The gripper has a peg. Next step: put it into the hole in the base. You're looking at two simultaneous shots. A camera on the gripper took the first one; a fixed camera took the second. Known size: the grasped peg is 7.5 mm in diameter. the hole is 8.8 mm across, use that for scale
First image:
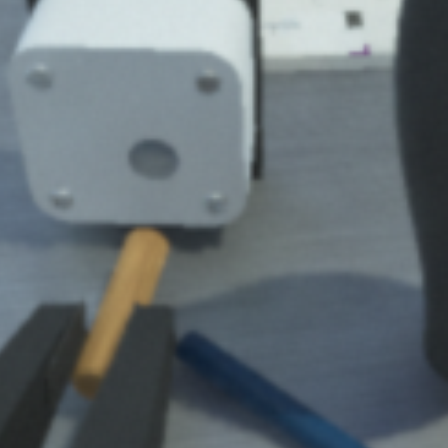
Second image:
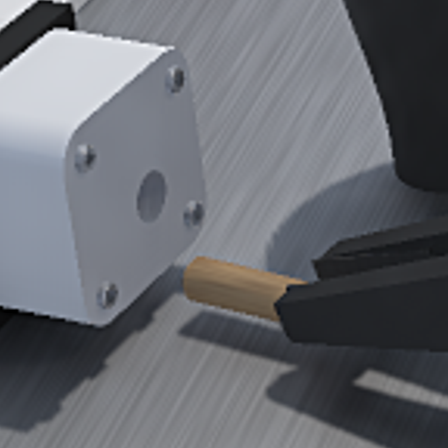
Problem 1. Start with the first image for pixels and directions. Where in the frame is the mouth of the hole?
(153, 160)

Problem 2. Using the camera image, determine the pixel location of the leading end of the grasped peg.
(148, 243)

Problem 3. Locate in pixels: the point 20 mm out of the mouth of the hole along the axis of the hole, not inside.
(136, 235)

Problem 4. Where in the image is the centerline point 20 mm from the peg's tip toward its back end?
(118, 322)

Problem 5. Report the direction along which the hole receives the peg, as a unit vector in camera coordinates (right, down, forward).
[0.02, -0.66, 0.75]

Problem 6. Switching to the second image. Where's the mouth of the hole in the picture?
(151, 197)

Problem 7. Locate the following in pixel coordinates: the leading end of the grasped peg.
(193, 277)

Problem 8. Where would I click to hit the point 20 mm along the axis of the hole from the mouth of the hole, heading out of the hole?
(261, 217)

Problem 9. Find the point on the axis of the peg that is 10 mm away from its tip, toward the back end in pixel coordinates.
(245, 290)

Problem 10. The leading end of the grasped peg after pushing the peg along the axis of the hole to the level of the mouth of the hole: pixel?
(158, 270)

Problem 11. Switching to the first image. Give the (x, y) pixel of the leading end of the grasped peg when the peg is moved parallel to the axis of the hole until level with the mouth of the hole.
(153, 219)

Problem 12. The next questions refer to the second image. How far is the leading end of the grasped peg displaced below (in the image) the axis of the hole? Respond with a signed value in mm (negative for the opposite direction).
11.6

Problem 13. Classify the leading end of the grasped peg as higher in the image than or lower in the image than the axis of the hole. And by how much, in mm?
11.6 mm lower

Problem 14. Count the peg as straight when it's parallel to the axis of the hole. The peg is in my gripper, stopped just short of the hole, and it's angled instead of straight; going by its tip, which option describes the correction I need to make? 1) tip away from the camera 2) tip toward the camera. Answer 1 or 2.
2

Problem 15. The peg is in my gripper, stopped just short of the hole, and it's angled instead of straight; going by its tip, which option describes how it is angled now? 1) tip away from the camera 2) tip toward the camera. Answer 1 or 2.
1

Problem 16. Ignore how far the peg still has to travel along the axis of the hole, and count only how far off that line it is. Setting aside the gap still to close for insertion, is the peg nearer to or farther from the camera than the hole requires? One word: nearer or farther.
farther

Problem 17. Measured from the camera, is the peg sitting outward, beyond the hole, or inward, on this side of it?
Outward

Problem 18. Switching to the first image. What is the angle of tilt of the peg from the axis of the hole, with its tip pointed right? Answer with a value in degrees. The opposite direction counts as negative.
5

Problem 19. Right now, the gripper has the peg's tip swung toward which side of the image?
Right
